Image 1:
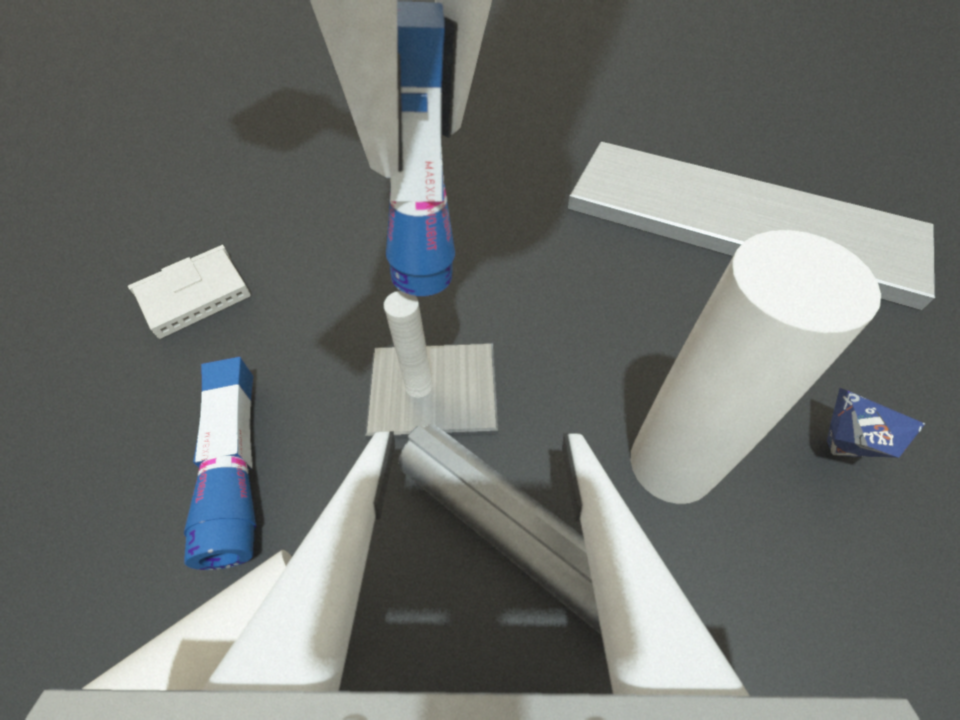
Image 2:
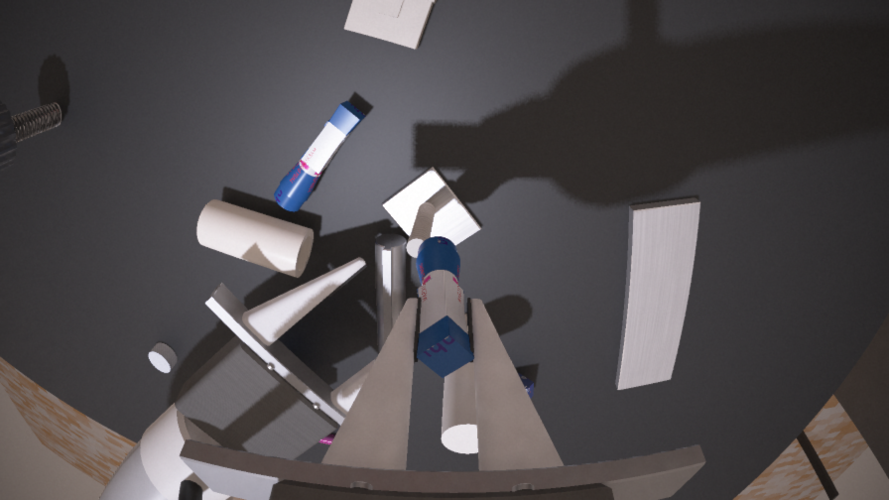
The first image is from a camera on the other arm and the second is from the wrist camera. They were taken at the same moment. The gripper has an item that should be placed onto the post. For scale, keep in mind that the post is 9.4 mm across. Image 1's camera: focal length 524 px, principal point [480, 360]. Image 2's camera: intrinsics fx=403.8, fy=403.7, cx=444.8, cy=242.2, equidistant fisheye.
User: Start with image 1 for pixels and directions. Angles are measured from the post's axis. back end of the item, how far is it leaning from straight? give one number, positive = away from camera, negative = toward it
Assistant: +4°
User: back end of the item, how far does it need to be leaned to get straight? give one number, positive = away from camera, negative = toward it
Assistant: -4°
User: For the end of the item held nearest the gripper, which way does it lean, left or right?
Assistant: right
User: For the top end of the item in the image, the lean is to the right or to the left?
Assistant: right
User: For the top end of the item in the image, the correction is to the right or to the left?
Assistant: left
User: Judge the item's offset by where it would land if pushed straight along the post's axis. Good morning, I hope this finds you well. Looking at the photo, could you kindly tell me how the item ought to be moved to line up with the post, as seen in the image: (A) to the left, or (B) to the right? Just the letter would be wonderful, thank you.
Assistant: A
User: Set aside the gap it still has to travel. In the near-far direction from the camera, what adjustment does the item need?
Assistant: Move it nearer the camera.
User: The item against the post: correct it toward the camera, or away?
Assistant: toward the camera
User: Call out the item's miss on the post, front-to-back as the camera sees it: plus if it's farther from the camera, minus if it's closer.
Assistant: +5.9 mm
